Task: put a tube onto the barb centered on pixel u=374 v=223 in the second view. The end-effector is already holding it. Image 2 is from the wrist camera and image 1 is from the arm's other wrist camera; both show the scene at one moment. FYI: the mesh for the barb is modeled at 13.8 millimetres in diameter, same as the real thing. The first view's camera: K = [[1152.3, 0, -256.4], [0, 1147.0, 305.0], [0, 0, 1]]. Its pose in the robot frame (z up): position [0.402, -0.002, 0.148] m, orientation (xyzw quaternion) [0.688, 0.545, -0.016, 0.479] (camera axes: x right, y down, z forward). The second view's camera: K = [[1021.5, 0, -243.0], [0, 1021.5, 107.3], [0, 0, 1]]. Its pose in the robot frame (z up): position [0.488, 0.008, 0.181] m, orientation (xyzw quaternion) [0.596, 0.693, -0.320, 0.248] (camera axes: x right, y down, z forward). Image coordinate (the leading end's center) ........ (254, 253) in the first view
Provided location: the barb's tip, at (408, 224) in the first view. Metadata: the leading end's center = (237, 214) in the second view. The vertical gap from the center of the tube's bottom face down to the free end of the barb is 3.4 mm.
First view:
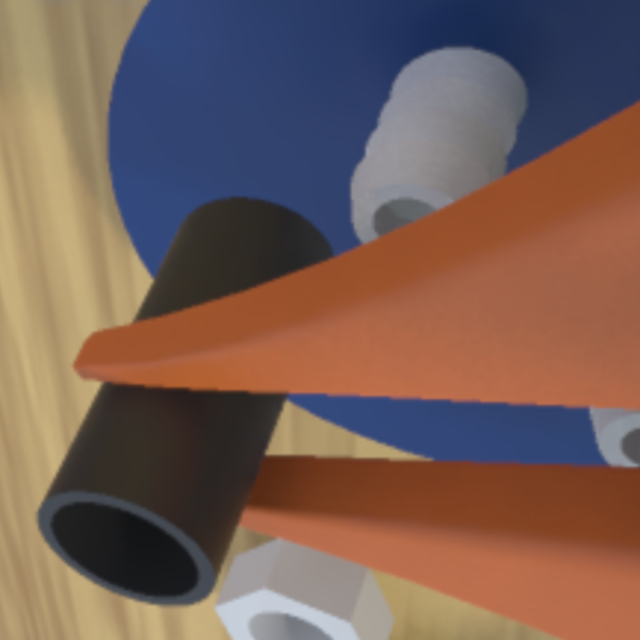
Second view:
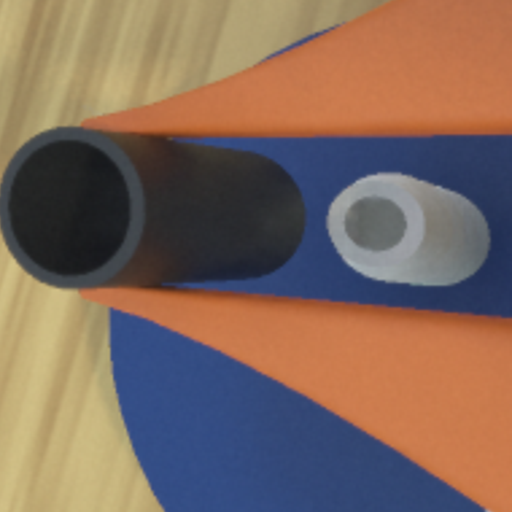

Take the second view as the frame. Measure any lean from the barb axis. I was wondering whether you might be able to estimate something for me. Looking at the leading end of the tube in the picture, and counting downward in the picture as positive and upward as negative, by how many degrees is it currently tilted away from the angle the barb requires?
-4°

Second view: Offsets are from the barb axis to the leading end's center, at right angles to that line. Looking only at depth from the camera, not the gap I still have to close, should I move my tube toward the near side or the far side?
Toward the near side.
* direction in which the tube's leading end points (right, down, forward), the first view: [0.52, -0.69, 0.51]
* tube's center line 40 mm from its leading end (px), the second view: (80, 207)
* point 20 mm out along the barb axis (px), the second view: (316, 210)
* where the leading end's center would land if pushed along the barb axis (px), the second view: (248, 216)
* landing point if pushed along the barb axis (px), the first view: (263, 234)

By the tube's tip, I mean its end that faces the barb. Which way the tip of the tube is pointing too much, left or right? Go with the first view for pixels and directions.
It points too much to the left.

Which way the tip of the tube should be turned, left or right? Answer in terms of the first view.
It should be turned to the right.

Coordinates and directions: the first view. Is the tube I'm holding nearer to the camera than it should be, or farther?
It's farther than it should be.

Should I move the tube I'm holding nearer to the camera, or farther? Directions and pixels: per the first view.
I should move it nearer.
